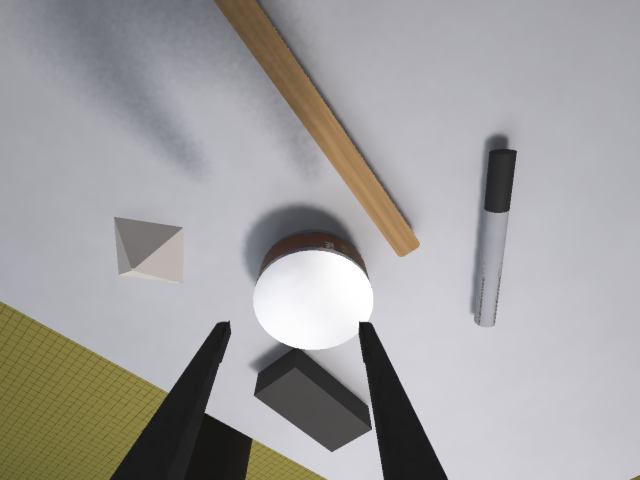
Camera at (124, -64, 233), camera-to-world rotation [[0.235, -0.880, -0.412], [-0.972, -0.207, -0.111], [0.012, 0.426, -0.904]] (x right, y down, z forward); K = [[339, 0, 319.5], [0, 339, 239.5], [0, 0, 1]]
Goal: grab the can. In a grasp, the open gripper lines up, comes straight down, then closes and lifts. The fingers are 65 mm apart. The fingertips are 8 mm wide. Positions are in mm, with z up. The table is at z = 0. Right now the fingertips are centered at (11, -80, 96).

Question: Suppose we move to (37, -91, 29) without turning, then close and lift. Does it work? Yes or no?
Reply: No

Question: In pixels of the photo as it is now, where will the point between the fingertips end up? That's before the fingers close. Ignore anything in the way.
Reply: (324, 232)
